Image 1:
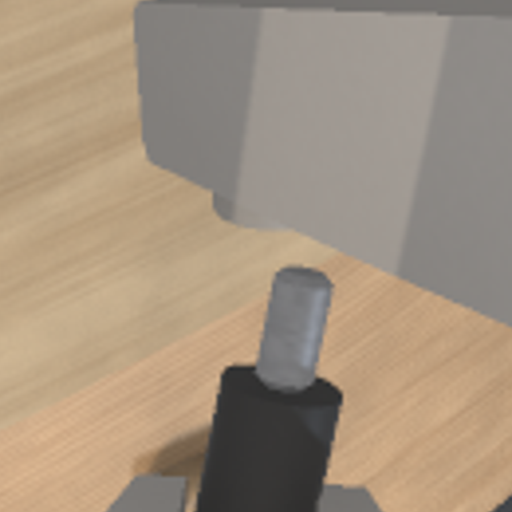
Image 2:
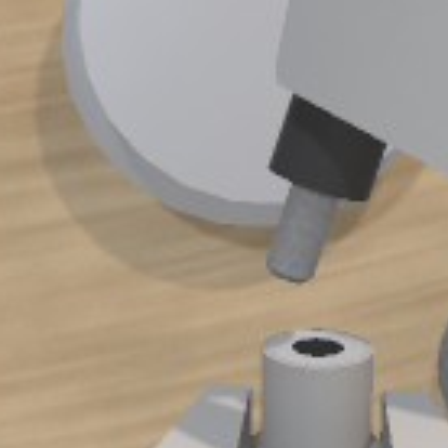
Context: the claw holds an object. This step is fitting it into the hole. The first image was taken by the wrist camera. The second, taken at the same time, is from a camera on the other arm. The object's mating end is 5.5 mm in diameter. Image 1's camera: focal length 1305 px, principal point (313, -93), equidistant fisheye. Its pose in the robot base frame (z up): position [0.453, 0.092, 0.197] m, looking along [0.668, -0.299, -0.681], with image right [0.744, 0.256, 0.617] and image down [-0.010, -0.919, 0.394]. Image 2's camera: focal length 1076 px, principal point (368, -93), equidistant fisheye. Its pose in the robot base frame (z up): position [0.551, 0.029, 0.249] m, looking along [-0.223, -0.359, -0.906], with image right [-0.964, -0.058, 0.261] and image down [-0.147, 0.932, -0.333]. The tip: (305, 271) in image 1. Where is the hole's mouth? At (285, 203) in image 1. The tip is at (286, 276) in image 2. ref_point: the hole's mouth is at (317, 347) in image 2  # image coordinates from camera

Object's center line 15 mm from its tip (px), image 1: (274, 424)
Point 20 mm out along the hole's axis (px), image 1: (292, 404)
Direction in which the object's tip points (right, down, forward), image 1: [0.19, -0.98, 0.05]
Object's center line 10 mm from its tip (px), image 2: (315, 192)
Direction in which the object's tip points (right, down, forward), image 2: [-0.31, 0.94, -0.10]
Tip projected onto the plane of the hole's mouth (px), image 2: (285, 343)
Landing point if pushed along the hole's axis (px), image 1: (303, 189)
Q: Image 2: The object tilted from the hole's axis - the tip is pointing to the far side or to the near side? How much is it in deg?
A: 3° to the near side
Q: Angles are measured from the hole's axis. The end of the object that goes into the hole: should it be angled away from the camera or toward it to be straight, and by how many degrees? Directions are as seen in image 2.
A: Away from the camera, 3°
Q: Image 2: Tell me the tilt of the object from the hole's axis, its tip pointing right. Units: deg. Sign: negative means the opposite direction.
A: -17
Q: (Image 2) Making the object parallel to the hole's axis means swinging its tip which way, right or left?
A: Right
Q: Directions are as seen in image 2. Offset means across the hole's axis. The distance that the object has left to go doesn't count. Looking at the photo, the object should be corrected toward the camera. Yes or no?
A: Yes
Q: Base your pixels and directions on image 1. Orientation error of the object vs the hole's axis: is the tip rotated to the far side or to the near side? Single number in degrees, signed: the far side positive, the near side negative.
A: 11
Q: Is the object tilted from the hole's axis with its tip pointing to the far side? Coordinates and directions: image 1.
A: Yes
